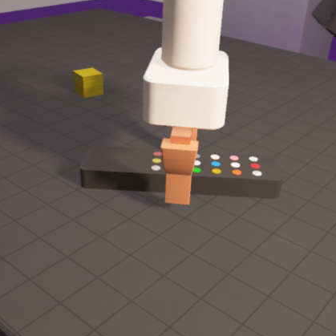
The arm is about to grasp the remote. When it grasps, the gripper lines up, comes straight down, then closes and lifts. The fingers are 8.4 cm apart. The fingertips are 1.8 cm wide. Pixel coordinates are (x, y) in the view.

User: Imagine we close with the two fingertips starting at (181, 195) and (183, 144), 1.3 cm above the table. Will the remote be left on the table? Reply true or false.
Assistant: false
